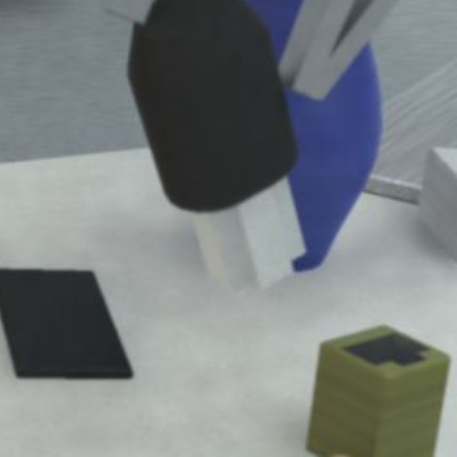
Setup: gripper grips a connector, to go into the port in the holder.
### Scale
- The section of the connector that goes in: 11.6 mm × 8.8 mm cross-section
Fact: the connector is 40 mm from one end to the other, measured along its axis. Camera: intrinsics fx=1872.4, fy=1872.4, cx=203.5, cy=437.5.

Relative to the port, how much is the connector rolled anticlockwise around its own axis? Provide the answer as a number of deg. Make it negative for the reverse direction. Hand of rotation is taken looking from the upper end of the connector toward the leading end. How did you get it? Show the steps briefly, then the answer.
Across its leading end, its midline runs from (220, 283) to (293, 242)
Matched to the port, that would run from (226, 287) to (286, 238)
So it's rolled about 14° clockwise
Answer: -14
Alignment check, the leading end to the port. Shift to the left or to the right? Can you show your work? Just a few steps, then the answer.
Leading end at (257, 262), port at (386, 348)
Gap along the axis ≈ 17.0 mm
Pushed straight in, it lands at (243, 379)
Its miss has a component of 137.3 px to the left
Scale that way ≈ 7.11 px/mm
Offset = 137.3 / 7.11 = 19.3 mm
Answer: right
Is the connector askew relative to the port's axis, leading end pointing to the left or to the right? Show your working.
Leading end at (257, 262)
30 mm back along its center line: (204, 76)
If it were straight, that would be at (284, 40)
The difference has a component of 69.8 px to the left
At about 8.05 px/mm, that's 69.8 / 8.05 = 8.7 mm
Its upper end leans asin(8.7 / 30) = 17° that way, so its leading end points to the right
Answer: right
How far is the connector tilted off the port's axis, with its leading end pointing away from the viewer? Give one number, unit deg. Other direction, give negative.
21
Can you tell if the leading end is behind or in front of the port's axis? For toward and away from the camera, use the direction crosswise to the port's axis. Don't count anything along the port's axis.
in front
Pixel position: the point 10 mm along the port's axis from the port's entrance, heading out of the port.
(396, 284)
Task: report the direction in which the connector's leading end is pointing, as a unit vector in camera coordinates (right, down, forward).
[0.23, 0.70, 0.68]
